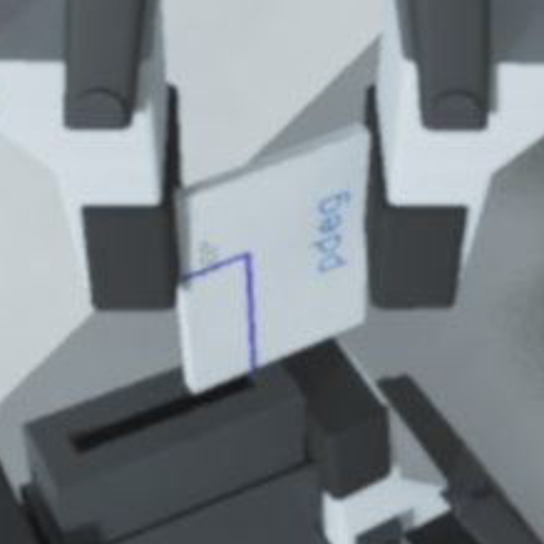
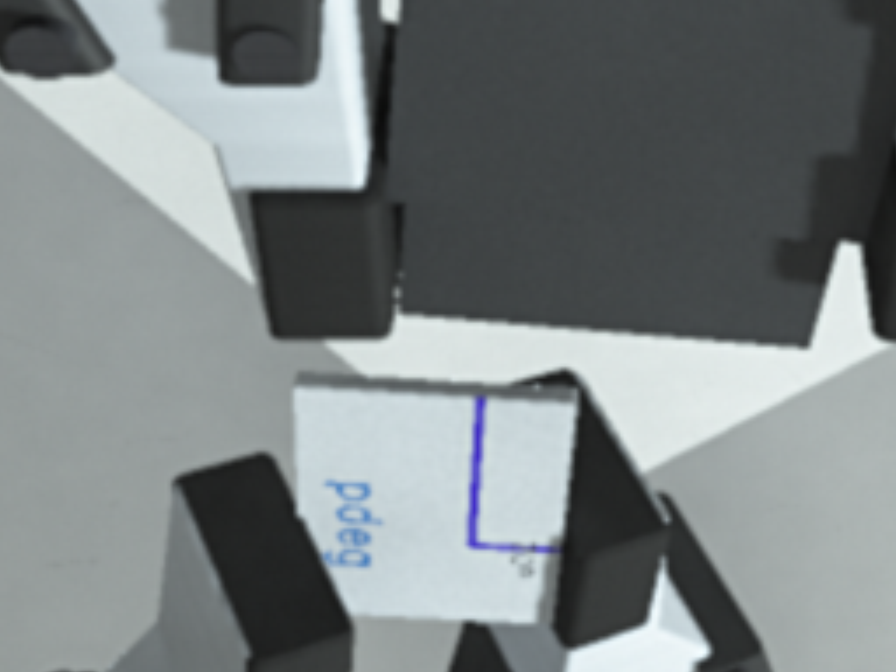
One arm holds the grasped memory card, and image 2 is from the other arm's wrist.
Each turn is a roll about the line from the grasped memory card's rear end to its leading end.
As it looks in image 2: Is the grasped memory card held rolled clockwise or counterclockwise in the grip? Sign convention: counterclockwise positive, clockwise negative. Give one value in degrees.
-27
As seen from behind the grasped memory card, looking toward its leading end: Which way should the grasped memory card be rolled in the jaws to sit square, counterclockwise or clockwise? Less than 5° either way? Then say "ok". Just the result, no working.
Clockwise
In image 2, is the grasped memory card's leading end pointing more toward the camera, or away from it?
Toward
